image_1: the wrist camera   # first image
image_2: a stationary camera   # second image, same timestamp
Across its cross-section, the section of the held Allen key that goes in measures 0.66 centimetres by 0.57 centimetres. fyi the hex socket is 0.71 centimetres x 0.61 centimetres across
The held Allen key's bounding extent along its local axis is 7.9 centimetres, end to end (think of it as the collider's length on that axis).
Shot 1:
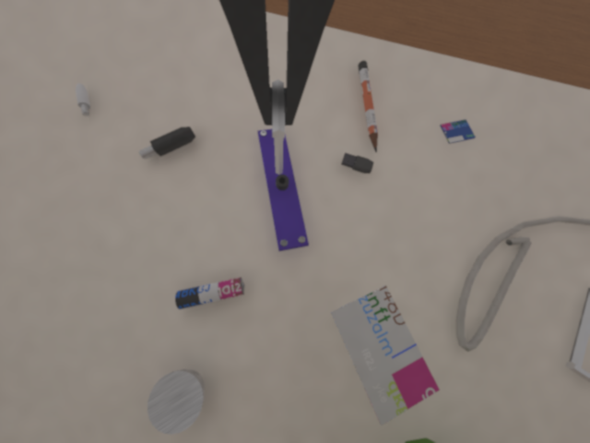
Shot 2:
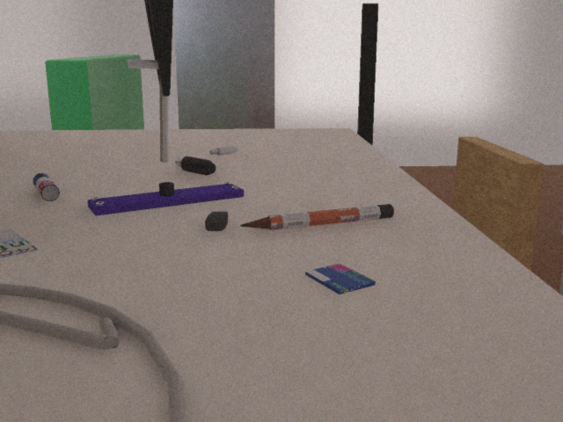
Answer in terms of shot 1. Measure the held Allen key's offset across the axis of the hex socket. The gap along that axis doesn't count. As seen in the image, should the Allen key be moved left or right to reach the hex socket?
Right

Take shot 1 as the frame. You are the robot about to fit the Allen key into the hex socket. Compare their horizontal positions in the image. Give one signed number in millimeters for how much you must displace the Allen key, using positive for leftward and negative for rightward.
-3 mm

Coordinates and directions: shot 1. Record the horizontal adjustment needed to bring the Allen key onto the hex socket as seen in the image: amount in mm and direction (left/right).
3 mm right

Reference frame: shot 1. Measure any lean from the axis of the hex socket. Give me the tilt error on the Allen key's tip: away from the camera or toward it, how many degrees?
Toward the camera, 3°
